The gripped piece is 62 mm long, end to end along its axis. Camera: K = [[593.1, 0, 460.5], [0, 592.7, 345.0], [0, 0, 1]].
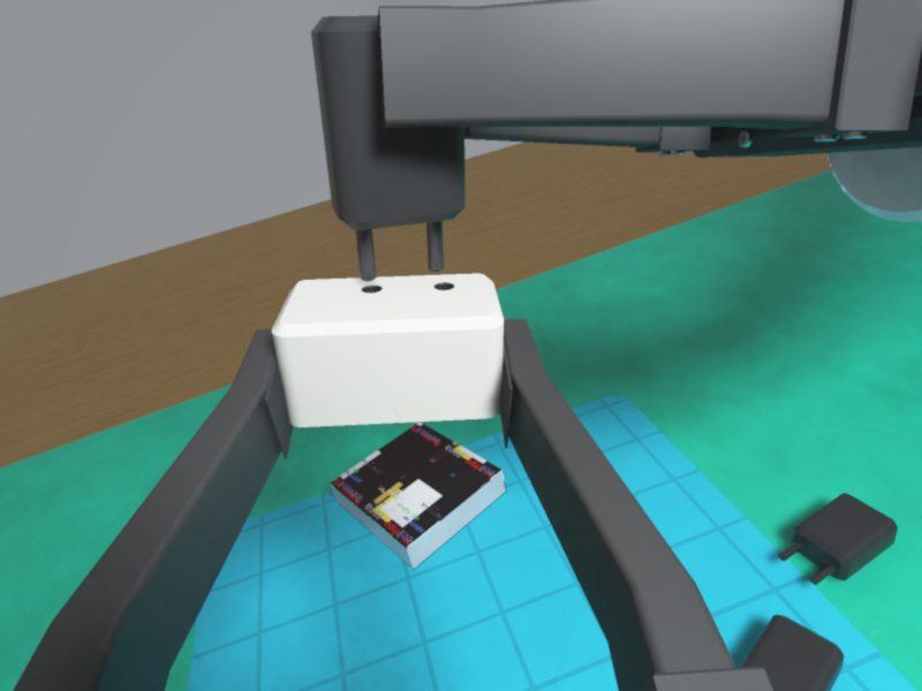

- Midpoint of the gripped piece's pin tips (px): [402, 274]
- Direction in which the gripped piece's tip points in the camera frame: [0.02, 0.88, 0.48]
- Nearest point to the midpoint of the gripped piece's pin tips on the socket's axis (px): [407, 285]
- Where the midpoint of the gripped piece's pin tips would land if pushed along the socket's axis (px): [403, 276]
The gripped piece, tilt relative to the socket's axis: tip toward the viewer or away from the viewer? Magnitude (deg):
0°
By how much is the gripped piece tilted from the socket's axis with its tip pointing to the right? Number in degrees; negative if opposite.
0
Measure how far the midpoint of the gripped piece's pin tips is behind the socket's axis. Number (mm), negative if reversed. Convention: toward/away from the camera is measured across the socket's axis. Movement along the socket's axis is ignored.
7.9
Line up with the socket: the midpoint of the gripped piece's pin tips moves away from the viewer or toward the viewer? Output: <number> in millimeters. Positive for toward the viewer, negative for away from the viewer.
7.9
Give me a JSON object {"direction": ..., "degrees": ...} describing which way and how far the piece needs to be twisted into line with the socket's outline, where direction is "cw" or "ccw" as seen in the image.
{"direction": "cw", "degrees": 16}
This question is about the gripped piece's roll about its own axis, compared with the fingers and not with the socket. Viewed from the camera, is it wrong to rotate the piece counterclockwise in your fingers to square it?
Yes
